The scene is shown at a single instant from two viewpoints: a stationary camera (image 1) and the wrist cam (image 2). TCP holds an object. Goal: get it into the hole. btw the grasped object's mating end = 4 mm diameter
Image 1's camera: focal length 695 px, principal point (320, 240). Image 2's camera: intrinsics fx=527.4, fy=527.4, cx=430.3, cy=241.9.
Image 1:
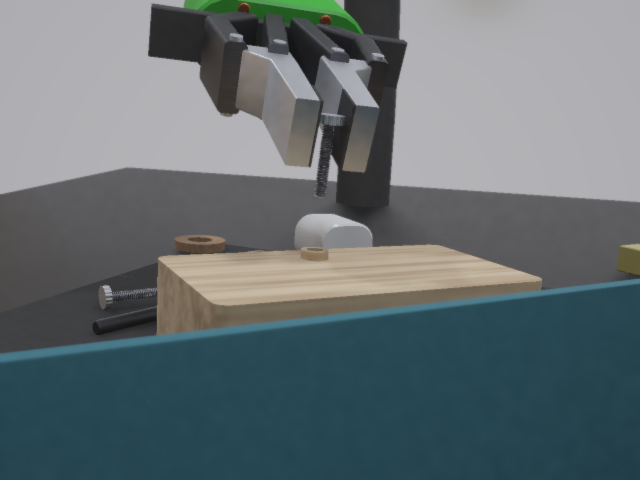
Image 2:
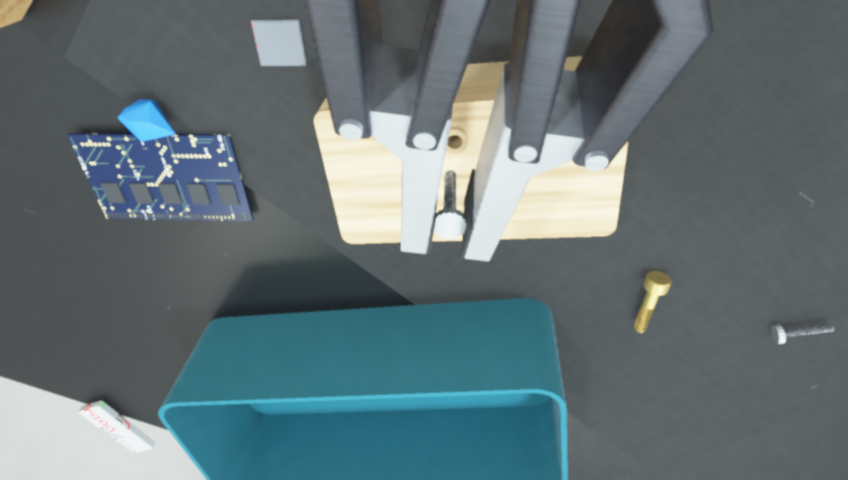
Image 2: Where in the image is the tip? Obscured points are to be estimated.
(450, 174)
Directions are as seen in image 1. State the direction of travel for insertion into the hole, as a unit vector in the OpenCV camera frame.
[-0.06, 0.98, 0.18]
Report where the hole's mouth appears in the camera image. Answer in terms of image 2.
(454, 142)
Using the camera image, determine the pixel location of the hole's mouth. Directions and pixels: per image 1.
(314, 249)
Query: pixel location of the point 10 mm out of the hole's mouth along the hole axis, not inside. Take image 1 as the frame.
(316, 218)
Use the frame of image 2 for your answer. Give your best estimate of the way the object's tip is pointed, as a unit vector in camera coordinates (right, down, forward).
[0.04, -0.67, 0.74]
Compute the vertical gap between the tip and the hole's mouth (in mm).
17.4 mm
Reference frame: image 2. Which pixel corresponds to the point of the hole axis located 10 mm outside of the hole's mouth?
(453, 155)
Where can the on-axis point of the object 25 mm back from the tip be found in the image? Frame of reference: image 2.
(449, 225)
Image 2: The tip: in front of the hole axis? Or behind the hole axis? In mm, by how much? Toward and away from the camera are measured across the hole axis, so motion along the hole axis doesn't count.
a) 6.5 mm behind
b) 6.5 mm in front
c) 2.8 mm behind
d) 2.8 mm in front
c
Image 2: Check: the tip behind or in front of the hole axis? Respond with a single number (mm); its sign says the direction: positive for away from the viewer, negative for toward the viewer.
2.8
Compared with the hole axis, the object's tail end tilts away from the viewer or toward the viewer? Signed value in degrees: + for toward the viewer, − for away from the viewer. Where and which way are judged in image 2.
-5
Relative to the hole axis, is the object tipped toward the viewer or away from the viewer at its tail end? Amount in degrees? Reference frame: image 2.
Away, 5°
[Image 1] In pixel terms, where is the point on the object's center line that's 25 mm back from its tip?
(330, 115)
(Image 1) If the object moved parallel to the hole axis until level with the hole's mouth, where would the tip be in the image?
(316, 251)
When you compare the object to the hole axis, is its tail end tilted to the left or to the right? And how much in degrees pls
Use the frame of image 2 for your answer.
Right, 2°
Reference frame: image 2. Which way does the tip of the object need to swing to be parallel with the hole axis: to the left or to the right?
Right
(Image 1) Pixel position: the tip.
(319, 196)
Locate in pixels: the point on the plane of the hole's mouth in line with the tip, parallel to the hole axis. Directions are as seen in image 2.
(452, 149)
